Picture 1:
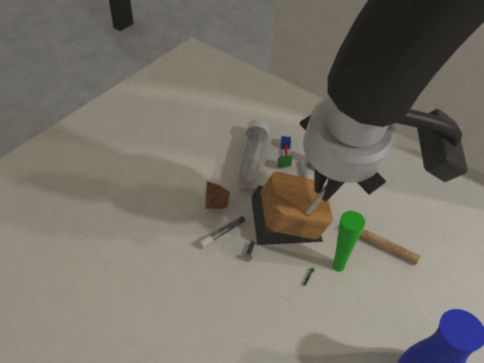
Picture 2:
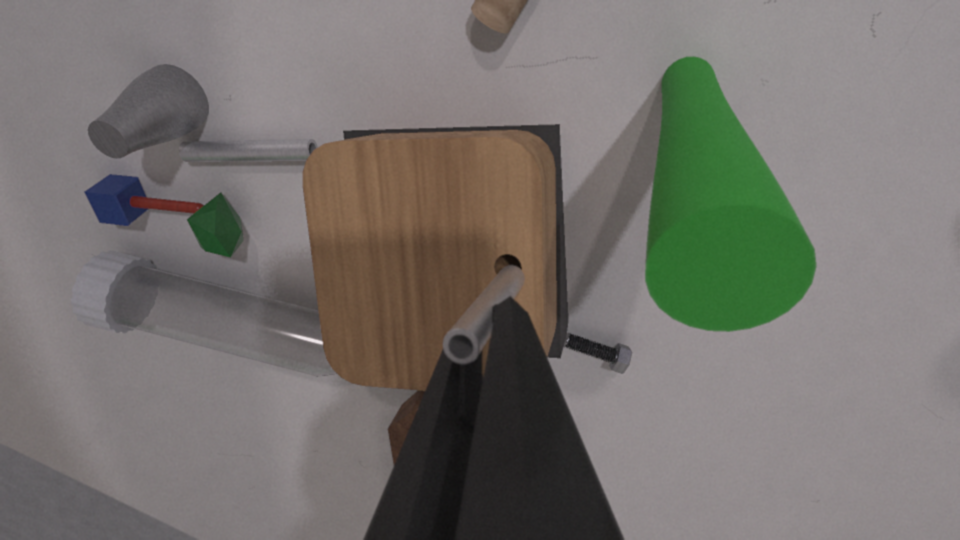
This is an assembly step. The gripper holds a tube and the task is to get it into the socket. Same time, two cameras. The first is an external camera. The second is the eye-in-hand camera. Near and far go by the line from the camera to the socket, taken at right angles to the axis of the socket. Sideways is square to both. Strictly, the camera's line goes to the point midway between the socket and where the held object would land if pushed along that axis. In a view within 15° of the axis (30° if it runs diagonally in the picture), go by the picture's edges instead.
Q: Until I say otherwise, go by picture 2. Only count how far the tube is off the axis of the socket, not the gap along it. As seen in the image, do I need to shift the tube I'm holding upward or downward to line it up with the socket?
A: upward
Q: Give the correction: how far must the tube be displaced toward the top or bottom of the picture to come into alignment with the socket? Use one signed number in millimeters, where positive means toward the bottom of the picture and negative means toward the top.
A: -2.0 mm
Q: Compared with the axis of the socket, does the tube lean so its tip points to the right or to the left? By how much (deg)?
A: Right, 0.5°
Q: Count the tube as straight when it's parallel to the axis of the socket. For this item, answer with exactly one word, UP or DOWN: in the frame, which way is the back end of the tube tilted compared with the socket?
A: UP
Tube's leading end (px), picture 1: (307, 212)
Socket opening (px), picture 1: (307, 213)
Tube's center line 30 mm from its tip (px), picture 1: (321, 195)
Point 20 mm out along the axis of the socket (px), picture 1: (316, 202)
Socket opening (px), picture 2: (507, 267)
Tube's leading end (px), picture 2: (511, 278)
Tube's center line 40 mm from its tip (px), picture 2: (471, 332)
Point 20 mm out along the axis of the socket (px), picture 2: (491, 292)
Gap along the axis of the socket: 2.7 mm
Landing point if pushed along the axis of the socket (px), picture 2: (513, 275)
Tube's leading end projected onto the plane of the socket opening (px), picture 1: (306, 214)
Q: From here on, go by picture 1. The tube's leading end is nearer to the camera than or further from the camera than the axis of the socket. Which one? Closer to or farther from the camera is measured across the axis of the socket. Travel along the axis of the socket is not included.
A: Nearer
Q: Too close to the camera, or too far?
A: Too close.
